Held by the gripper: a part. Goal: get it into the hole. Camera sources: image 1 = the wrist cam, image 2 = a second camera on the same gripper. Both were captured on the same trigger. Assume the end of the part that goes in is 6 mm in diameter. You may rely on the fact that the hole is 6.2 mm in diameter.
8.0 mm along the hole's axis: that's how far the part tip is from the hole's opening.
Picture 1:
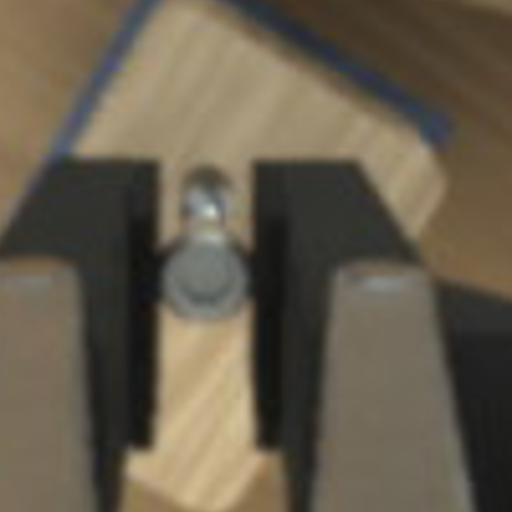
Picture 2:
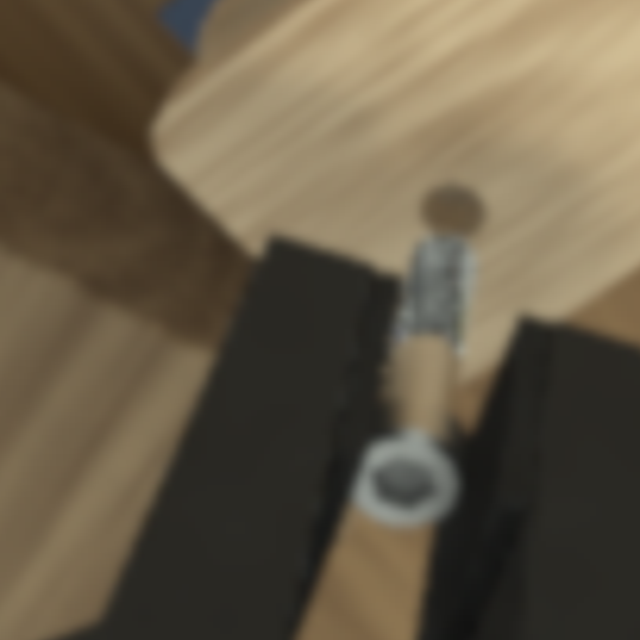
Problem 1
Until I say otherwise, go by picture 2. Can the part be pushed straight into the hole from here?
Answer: Yes. It's lined up and straight, so push it straight in.
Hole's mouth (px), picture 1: (206, 190)
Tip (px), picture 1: (205, 205)
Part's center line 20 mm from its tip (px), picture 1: (205, 250)
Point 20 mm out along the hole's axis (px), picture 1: (205, 231)
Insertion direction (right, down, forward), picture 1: [-0.03, -0.33, 0.95]
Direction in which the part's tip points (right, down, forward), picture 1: [-0.03, -0.33, 0.95]
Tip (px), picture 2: (444, 259)
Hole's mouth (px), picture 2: (453, 212)
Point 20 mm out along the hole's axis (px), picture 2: (430, 335)
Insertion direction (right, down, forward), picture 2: [0.00, -0.41, 0.91]
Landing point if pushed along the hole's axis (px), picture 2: (453, 213)
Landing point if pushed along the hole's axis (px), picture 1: (206, 189)
